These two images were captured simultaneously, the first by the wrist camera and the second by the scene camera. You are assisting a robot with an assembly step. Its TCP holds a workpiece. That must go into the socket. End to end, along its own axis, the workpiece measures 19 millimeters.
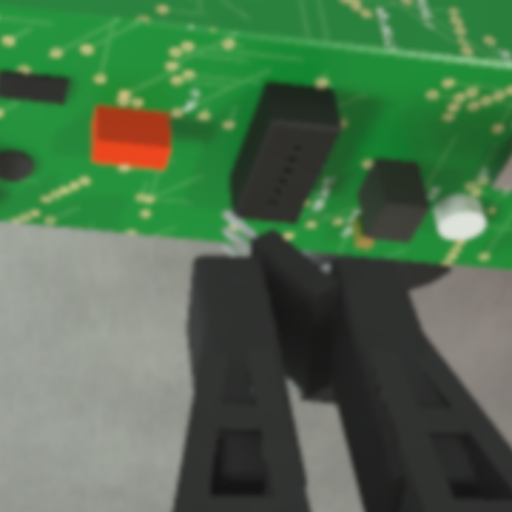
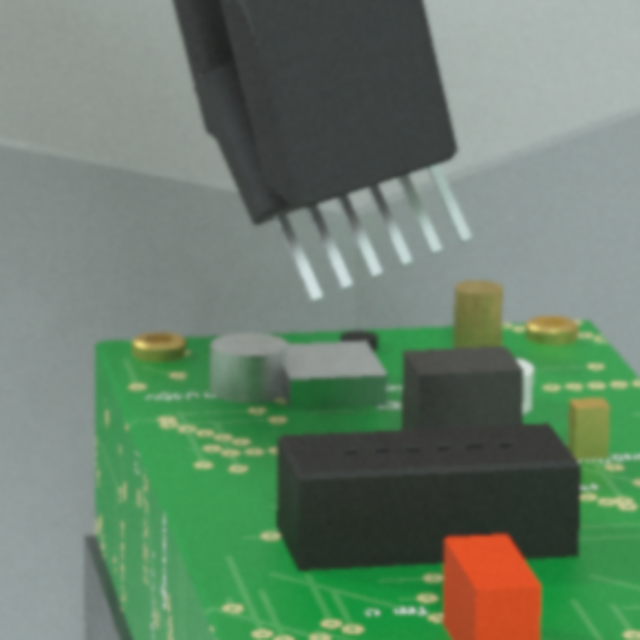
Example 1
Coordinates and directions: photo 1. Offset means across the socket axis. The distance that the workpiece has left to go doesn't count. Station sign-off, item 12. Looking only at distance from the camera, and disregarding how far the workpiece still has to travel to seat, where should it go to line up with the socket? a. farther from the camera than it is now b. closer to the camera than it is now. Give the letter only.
a

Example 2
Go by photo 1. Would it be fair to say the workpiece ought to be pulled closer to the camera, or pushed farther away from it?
pushed

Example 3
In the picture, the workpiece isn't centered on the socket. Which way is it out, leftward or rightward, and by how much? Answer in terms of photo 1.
Leftward, 10 mm

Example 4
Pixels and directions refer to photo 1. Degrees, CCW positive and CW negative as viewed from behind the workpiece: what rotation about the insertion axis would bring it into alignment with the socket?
-7°

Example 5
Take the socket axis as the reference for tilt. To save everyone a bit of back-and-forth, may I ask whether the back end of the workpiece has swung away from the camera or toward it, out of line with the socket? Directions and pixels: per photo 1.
Toward

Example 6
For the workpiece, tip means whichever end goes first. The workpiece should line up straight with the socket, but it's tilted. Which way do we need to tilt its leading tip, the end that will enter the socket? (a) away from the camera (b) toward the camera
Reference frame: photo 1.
b

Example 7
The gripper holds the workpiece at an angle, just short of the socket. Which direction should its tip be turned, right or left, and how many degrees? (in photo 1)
Right, 32 degrees

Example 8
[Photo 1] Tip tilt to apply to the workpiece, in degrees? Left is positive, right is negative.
-32°

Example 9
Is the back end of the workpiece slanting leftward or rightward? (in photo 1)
It slants rightward.
